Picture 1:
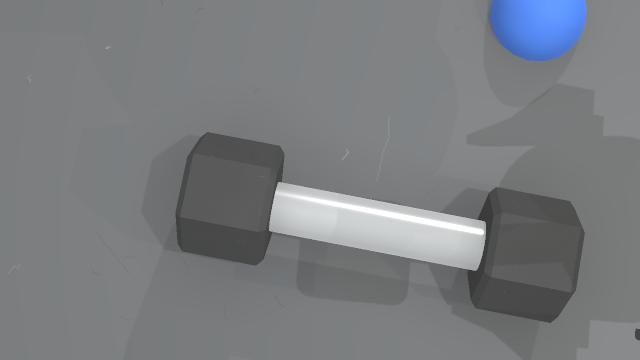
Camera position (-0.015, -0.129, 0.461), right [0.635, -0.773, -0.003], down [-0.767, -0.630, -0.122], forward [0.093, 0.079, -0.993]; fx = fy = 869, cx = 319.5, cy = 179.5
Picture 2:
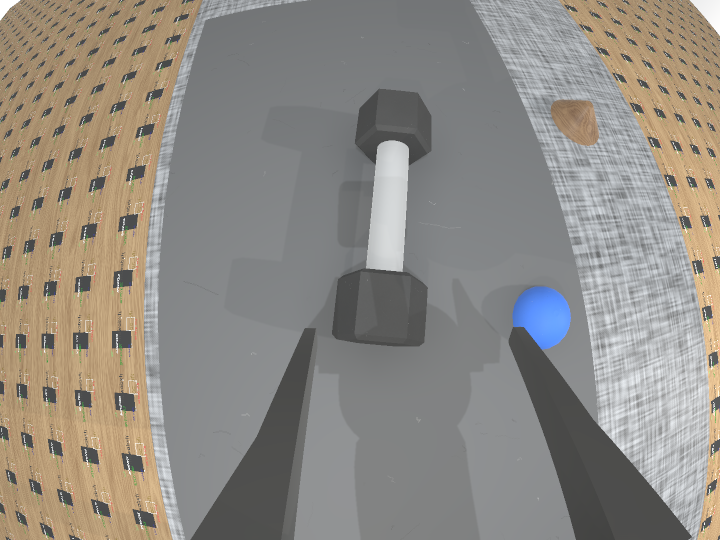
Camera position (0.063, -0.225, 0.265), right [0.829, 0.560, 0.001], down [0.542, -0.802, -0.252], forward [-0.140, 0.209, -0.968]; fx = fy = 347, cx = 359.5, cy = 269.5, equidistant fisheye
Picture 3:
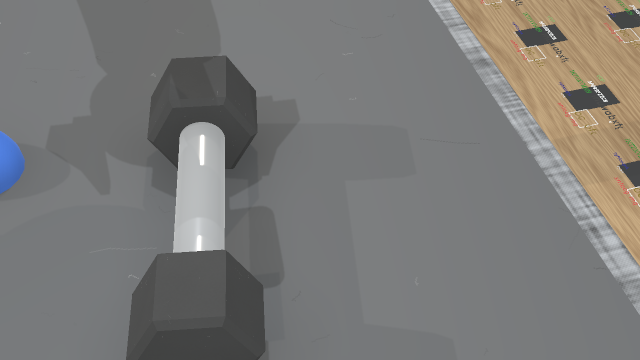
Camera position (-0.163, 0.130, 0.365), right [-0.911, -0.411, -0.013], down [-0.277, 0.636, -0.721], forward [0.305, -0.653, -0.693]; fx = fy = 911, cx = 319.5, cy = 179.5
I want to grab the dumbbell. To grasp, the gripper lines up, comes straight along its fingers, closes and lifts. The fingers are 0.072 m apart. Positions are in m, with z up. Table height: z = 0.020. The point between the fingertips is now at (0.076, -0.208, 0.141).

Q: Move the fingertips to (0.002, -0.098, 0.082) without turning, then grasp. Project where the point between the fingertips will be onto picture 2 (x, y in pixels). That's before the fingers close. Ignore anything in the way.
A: (392, 132)

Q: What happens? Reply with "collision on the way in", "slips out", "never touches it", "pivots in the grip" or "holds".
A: never touches it

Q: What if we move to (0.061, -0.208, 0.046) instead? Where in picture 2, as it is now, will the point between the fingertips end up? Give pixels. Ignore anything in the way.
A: (372, 332)

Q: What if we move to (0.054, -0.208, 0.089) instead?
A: (365, 319)

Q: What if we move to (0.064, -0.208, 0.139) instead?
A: (389, 318)

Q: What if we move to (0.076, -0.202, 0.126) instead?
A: (418, 327)

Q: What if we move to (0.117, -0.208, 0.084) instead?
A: (464, 384)

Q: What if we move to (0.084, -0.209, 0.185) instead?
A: (470, 347)

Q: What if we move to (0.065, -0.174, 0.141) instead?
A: (439, 244)
